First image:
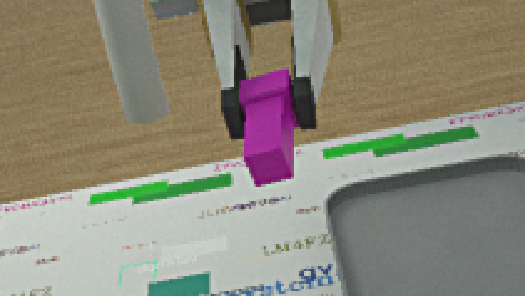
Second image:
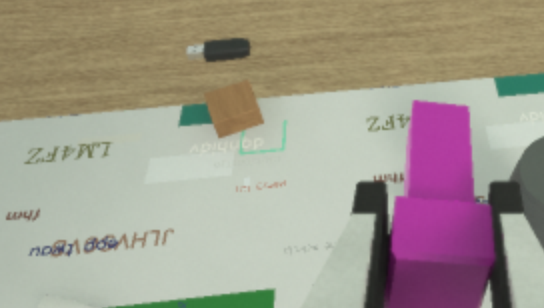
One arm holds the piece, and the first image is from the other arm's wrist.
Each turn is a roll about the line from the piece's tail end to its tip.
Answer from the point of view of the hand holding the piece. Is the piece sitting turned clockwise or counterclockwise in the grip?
clockwise
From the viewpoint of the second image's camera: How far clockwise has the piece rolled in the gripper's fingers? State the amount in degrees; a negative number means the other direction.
+7.9
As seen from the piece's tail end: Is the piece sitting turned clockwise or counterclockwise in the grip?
clockwise
